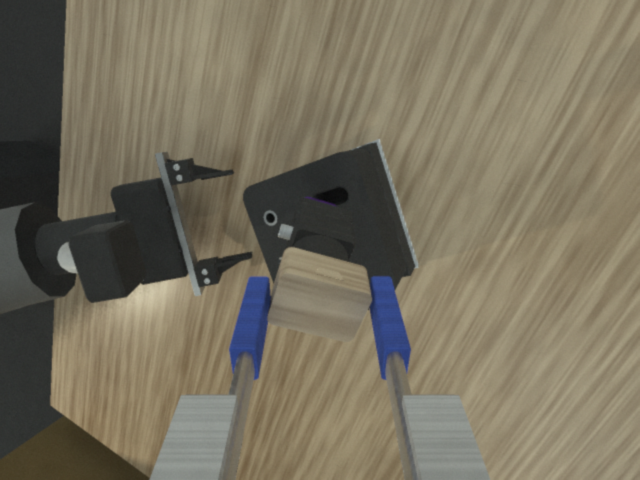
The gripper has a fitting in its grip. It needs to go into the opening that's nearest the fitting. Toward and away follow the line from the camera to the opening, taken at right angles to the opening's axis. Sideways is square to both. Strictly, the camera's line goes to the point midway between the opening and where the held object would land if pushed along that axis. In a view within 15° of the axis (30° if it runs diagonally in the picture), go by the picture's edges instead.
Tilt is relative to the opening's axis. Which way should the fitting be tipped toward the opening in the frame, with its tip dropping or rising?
dropping
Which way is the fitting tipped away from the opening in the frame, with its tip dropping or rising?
rising
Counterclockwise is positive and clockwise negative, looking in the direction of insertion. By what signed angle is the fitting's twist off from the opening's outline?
-41°
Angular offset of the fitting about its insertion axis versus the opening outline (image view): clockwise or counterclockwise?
clockwise
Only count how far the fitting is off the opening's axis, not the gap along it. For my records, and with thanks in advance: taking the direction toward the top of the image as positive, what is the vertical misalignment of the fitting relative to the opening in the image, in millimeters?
-1.4 mm
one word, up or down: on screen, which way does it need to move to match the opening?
up
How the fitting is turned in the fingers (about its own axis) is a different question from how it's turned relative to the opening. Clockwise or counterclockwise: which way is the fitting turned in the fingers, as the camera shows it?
clockwise
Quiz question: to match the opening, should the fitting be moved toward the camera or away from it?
Toward it
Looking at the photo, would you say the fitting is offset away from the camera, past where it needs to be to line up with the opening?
Yes
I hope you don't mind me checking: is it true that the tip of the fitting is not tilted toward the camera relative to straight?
Yes
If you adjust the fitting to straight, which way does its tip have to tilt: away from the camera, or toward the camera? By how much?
Toward the camera, 14 degrees
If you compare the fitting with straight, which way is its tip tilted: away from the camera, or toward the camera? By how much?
Away from the camera, 14 degrees
